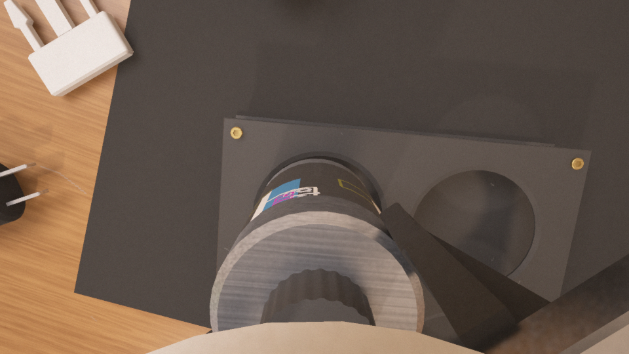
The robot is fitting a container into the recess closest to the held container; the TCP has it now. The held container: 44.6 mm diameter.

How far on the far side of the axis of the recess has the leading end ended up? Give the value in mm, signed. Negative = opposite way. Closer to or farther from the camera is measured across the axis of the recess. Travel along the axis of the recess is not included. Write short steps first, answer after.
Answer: Leading end at (315, 213), recess at (320, 218)
Gap along the axis ≈ 2.1 mm
Pushed straight in, it lands at (315, 212)
Its miss has a component of 6.4 px nearer to the camera
Scale that way ≈ 2.41 px/mm
Offset = 6.4 / 2.41 = 2.7 mm
Answer: -2.7
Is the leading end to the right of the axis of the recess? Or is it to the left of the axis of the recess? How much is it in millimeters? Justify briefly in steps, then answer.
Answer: Leading end at (315, 213), recess at (320, 218)
Gap along the axis ≈ 2.1 mm
Pushed straight in, it lands at (315, 212)
Its miss has a component of 4.3 px to the left
Scale that way ≈ 2.49 px/mm
Offset = 4.3 / 2.49 = 1.7 mm
Answer: left, 1.7 mm
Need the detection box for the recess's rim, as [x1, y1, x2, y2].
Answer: [257, 156, 382, 277]
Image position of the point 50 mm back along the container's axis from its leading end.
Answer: (316, 264)
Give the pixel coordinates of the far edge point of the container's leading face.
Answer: (317, 262)
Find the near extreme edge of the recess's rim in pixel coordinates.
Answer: (317, 156)
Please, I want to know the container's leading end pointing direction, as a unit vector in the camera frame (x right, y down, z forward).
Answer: [0.00, -0.18, 0.98]
